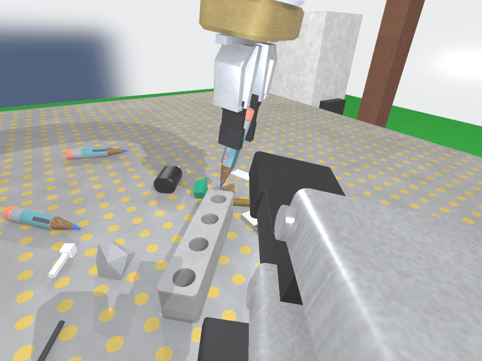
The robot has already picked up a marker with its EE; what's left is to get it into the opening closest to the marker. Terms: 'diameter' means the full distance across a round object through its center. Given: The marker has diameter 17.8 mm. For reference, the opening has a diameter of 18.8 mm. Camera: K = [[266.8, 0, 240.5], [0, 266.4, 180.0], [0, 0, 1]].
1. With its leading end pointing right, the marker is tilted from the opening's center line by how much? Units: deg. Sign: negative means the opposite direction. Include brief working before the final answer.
Leading end at (220, 187)
30 mm back along its center line: (227, 166)
If it were straight, that would be at (220, 165)
The difference has a component of 7.0 px right
At about 0.88 px/mm, that's 7.0 / 0.88 = 8.0 mm
Its top leans asin(8.0 / 30) = 15° that way, so its leading end points left
So: -15

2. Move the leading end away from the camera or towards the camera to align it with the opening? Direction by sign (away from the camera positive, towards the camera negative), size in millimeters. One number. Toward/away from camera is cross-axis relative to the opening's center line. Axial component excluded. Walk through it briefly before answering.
Leading end at (220, 187), opening at (218, 198)
Gap along the axis ≈ 11.1 mm
Pushed straight in, it lands at (220, 195)
Its miss has a component of 3.6 px away from the camera
Scale that way ≈ 0.46 px/mm
Offset = 3.6 / 0.46 = 7.8 mm
So: -7.8

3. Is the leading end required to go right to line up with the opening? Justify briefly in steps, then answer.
Leading end at (220, 187), opening at (218, 198)
Gap along the axis ≈ 11.1 mm
Pushed straight in, it lands at (220, 195)
Its miss has a component of 2.1 px right
Scale that way ≈ 0.83 px/mm
Offset = 2.1 / 0.83 = 2.5 mm
So: no
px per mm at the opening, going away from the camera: 0.5
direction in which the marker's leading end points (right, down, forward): [-0.30, 0.82, 0.48]
